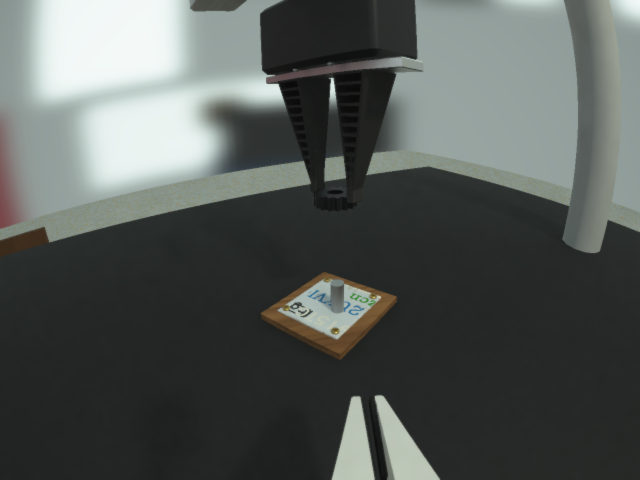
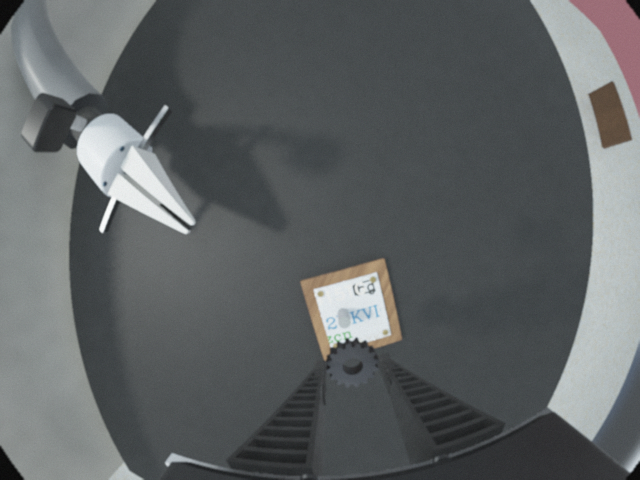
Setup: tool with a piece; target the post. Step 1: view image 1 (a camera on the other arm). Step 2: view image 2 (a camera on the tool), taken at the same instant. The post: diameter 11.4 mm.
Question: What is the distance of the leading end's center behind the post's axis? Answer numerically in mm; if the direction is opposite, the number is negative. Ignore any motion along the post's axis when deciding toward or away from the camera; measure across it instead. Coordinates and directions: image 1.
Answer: 0.1
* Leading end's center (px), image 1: [335, 204]
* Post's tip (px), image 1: [337, 282]
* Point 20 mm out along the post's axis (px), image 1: [336, 261]
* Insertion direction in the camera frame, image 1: [0.04, 0.92, 0.40]
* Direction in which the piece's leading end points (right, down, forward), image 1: [0.03, 0.91, 0.40]
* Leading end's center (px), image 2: [351, 359]
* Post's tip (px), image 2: [344, 322]
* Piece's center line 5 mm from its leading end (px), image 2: [352, 363]
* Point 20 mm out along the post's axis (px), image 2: [346, 331]
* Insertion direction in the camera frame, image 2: [0.01, -0.01, 1.00]
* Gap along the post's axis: 67.0 mm
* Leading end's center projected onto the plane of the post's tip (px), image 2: [344, 322]
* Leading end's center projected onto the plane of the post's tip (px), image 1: [337, 282]
